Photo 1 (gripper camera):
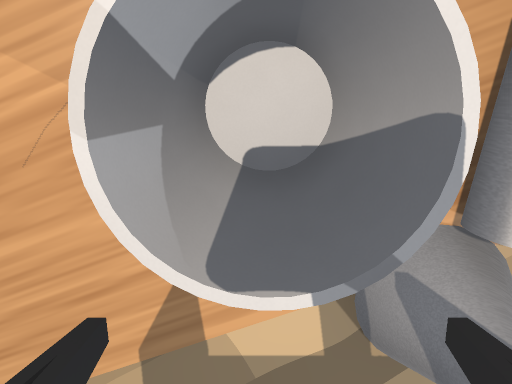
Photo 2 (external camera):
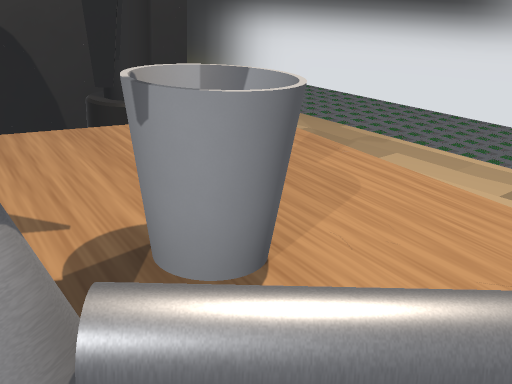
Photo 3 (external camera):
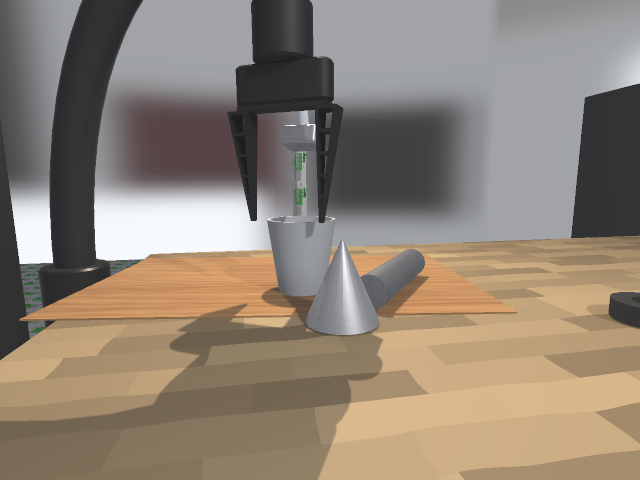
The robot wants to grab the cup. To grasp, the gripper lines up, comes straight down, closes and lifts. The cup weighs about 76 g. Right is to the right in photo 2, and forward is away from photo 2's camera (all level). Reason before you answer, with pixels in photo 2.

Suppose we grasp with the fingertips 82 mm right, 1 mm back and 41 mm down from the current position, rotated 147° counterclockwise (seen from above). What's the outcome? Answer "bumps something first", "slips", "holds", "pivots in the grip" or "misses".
Open fingertips: (254, 193) and (307, 147)
Their height above the table: 53 mm
Way in: clear.
The fingers overlap it by 40 mm from their tips.
They meet a corner or a slope.
That's too steep for friction to hold.
Answer: slips
